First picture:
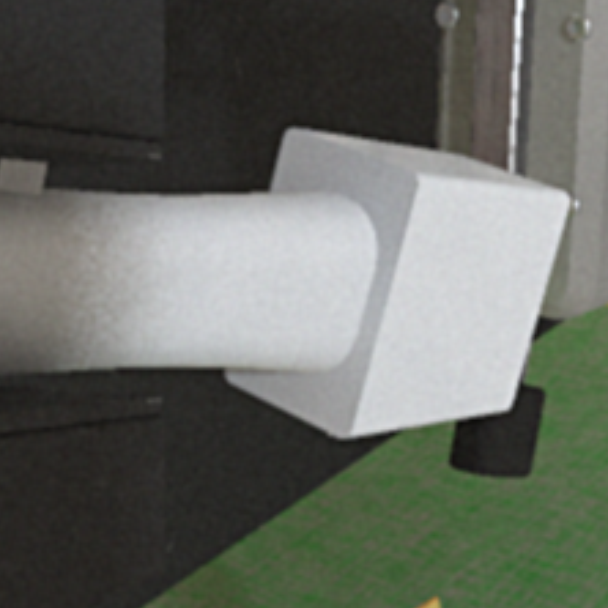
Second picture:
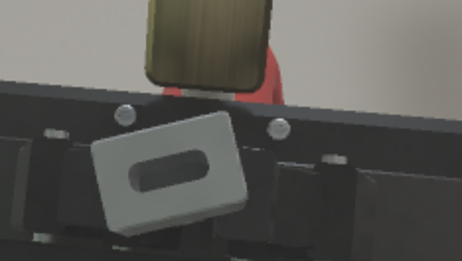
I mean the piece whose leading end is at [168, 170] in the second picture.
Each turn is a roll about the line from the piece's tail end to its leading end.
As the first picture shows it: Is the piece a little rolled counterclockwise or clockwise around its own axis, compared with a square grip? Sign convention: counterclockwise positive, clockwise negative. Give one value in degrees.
-19

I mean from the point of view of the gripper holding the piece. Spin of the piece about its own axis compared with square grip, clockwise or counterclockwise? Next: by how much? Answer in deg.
clockwise, 19°

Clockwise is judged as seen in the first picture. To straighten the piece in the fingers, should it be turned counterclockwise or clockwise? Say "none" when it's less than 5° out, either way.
counterclockwise

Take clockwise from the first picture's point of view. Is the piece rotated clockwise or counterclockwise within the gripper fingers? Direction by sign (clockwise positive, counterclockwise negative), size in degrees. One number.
19
